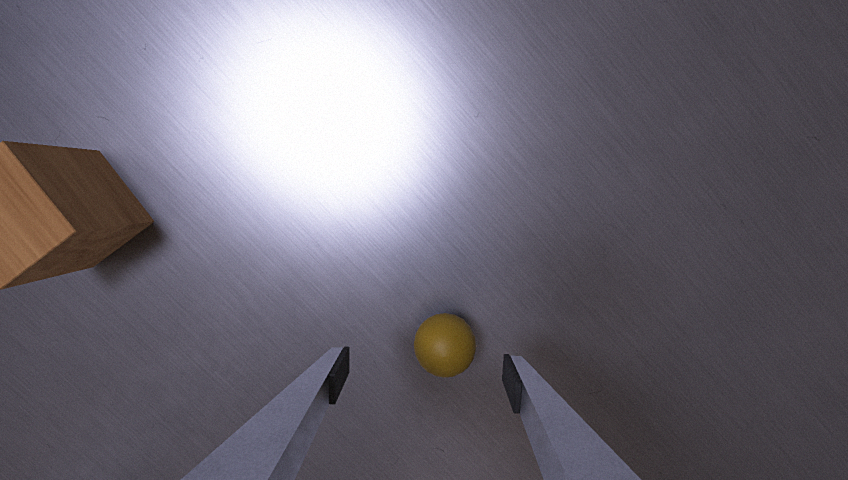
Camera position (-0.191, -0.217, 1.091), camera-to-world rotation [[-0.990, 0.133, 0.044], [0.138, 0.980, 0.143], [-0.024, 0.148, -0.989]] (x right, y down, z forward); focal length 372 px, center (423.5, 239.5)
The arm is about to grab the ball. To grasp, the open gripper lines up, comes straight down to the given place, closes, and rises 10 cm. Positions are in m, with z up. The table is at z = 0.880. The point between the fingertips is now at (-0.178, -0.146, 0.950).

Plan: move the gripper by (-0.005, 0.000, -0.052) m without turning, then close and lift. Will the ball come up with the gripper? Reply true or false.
false

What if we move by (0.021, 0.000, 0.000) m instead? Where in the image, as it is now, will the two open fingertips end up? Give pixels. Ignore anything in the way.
(299, 365) and (450, 372)

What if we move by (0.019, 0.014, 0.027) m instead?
(284, 441) and (466, 450)

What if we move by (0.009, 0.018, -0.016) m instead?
(344, 382) and (480, 389)

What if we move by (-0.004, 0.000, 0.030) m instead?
(340, 400) and (530, 410)

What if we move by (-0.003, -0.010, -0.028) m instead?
(365, 310) and (495, 316)

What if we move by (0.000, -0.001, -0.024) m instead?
(360, 333) and (492, 339)

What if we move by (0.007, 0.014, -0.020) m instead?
(350, 368) and (483, 374)
